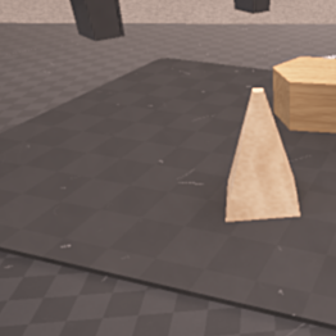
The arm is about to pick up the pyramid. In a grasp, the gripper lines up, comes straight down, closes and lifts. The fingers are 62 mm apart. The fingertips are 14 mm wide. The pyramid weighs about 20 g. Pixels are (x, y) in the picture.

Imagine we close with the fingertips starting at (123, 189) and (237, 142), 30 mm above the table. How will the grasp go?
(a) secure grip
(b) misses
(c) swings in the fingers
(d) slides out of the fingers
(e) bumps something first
e
